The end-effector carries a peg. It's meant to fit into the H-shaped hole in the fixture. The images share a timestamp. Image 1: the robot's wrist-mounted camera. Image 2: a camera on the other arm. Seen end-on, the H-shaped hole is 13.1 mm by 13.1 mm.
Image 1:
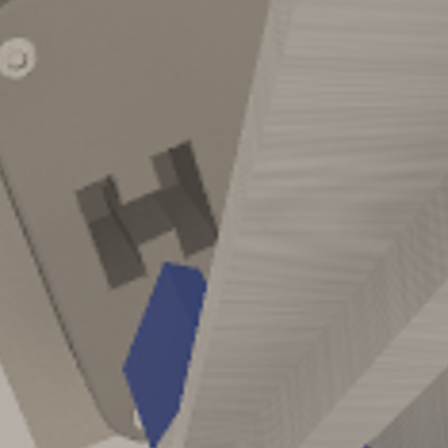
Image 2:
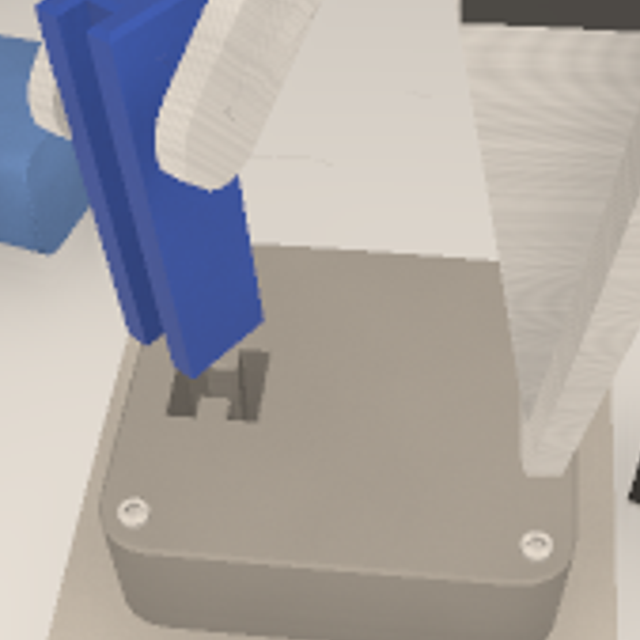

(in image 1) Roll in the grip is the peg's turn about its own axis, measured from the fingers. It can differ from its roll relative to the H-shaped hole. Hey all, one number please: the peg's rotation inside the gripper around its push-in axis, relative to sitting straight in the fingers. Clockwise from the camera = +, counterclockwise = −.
10°
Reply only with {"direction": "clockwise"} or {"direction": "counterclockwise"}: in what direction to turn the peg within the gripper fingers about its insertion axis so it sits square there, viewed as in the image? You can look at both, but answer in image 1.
{"direction": "counterclockwise"}
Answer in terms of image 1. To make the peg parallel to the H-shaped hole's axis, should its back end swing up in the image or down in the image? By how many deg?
2° up
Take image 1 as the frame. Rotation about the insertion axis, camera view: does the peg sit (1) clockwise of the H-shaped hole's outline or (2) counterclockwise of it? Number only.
1
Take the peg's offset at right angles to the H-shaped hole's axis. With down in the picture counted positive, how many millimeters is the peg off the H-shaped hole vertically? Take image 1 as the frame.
5 mm
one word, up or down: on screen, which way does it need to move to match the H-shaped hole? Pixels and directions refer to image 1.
up
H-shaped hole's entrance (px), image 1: (149, 218)
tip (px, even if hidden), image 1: (198, 324)
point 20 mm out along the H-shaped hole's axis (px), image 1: (196, 291)
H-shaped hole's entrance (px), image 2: (218, 381)
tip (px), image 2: (196, 331)
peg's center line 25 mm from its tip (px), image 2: (163, 188)
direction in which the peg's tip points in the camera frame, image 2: [0.05, 0.56, 0.82]
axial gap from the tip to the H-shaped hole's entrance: 17 mm
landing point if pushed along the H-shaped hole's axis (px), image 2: (208, 411)
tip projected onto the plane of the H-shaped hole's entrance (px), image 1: (159, 261)
